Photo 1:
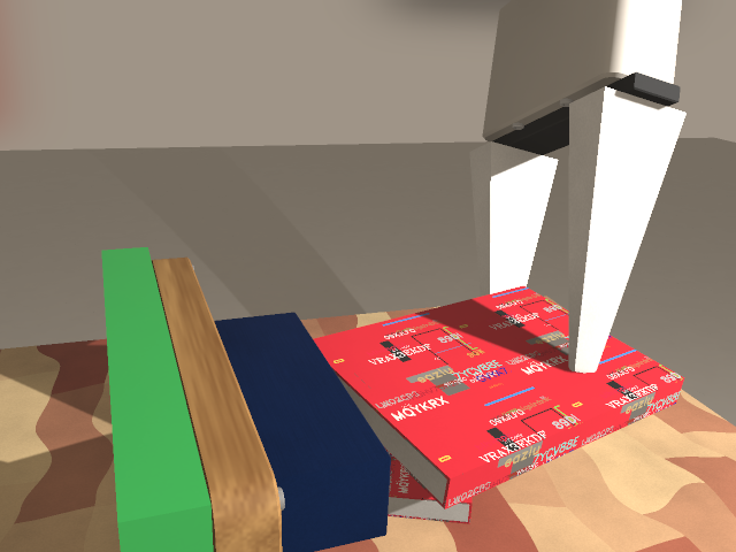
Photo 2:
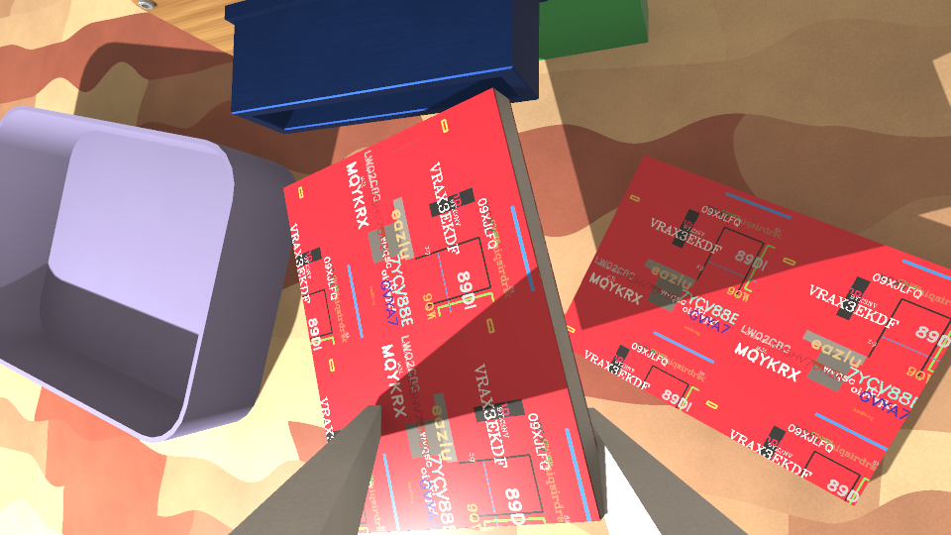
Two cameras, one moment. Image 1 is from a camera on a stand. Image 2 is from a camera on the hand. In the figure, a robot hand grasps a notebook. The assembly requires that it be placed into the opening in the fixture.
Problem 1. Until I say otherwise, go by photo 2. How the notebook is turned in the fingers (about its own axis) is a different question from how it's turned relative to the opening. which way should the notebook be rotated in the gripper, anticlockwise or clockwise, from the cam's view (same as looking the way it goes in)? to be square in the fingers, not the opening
clockwise

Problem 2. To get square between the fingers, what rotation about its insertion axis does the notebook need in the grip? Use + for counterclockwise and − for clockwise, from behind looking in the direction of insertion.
-30°

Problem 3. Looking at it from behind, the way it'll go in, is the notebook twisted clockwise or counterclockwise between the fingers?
counterclockwise

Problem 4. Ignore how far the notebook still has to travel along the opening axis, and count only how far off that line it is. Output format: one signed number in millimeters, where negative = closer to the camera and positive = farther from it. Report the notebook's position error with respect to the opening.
4.6

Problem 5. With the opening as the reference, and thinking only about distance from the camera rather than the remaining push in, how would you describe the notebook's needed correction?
Closer to the camera

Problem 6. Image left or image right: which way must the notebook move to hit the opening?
Image left

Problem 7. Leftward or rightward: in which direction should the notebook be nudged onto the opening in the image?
Leftward

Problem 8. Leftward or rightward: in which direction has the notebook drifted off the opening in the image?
Rightward

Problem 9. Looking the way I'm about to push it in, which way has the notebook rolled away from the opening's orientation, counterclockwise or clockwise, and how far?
Counterclockwise, 6°.

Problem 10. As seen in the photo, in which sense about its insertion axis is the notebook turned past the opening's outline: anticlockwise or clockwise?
anticlockwise

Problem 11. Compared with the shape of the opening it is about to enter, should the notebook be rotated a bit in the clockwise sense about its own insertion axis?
Yes

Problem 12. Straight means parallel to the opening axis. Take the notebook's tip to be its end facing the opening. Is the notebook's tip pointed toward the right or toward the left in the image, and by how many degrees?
Toward the left, 12°

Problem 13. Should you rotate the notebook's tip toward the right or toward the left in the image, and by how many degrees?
Toward the right, 12°

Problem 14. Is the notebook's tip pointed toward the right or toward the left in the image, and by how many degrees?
Toward the left, 12°

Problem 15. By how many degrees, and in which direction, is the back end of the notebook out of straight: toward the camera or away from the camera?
8°, toward the camera

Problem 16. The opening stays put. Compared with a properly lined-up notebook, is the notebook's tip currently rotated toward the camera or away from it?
The tip is rotated 8° away from the camera.

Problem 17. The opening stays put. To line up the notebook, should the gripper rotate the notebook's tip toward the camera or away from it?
Rotate the tip 8° toward the camera.
